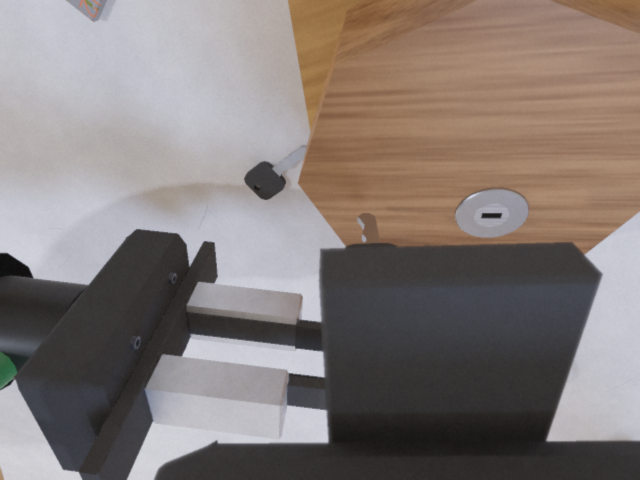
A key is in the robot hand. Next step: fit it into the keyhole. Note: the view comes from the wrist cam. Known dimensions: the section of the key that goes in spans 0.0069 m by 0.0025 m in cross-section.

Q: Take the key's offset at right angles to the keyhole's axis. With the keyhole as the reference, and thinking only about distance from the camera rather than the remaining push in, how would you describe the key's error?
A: Closer to the camera than the target

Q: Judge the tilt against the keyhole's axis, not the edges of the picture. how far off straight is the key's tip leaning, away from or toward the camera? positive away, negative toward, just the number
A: +19°

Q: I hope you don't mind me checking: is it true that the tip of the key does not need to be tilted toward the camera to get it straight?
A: No

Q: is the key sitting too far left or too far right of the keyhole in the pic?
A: too far left

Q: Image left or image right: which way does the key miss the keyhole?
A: Image left

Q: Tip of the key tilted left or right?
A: Left
